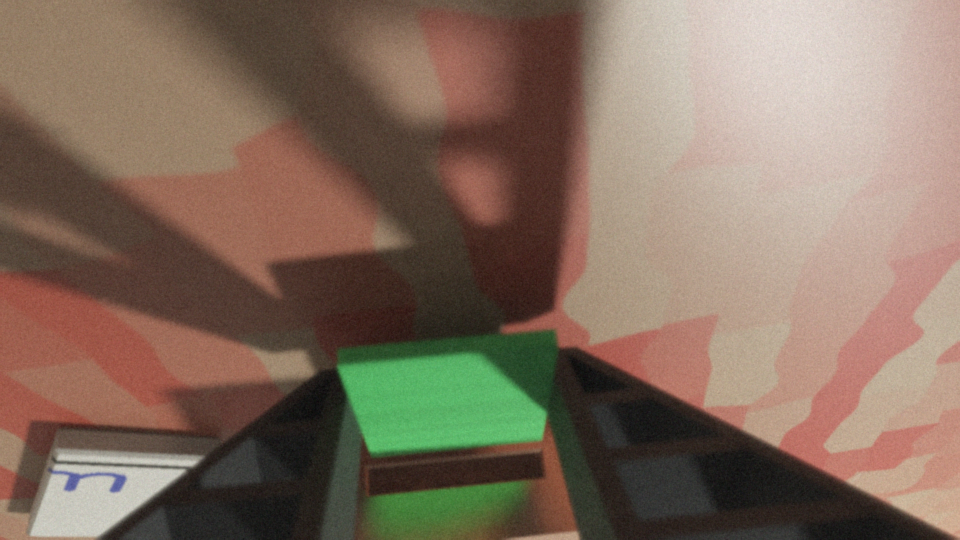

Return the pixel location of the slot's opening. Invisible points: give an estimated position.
(456, 472)
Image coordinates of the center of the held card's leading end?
(456, 442)
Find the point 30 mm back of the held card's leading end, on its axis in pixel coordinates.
(448, 354)
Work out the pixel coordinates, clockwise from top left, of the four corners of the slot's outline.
(367, 468), (539, 451), (544, 476), (369, 494)
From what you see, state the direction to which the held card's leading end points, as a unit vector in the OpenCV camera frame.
[0.00, 0.51, 0.86]
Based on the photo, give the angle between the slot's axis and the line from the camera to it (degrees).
17.6 degrees
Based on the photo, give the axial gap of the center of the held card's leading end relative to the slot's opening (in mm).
6.9 mm
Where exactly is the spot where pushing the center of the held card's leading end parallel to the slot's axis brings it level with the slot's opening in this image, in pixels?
(454, 458)
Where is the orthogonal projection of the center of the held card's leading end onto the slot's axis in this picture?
(458, 457)
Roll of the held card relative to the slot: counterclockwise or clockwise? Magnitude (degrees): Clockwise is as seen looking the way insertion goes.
clockwise, 1.3 degrees
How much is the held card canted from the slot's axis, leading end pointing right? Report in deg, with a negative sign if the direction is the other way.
+3.9
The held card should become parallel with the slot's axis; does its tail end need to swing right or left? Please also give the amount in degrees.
right, 3.9 degrees
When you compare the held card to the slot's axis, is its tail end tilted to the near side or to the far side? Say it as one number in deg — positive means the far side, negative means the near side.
-1.3
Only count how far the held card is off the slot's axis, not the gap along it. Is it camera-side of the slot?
No.
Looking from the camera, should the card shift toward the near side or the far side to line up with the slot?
Near side
